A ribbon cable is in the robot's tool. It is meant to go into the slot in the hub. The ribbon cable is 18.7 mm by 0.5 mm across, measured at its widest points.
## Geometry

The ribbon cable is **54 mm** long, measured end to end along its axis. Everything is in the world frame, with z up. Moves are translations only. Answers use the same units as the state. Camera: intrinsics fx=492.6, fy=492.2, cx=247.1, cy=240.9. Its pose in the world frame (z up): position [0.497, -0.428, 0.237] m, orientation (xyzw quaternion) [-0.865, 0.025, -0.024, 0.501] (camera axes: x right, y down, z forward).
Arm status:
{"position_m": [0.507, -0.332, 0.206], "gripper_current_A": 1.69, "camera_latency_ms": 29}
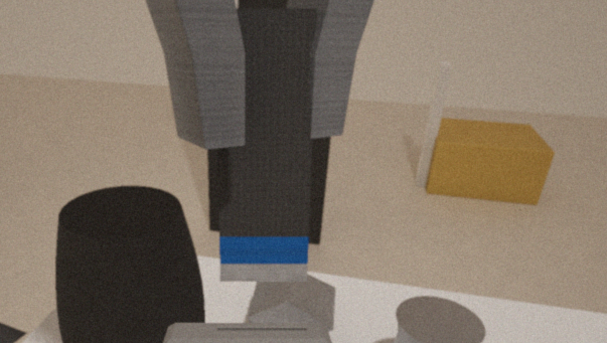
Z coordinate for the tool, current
0.206
